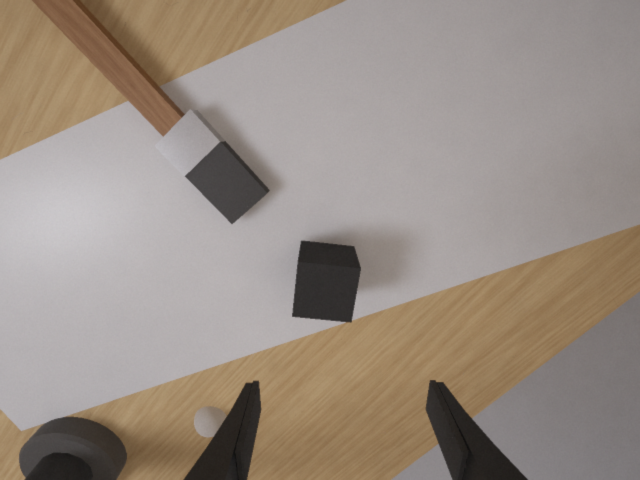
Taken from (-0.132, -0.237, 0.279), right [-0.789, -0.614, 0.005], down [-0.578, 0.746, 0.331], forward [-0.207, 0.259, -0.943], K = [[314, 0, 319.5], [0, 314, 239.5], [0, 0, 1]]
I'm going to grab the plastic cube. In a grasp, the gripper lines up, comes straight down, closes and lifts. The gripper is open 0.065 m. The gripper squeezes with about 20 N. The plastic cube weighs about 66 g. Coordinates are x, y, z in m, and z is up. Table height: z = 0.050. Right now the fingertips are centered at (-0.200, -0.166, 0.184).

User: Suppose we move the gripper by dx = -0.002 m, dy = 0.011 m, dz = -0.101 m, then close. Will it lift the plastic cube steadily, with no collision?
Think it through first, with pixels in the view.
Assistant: Open fingertips: (278, 292) and (371, 292)
Their height above the table: 0.033 m
Way in: clear.
The fingers overlap it by 0.009 m from their tips.
Width at the pads: 0.043 m
Once gripped, the pads press on it about 5° from head-on.
Weight: about 66 g
Center of mass: (324, 279), 0.004 m horizontally from the middle of where it's gripped
The pads can hold that.
Answer: Yes
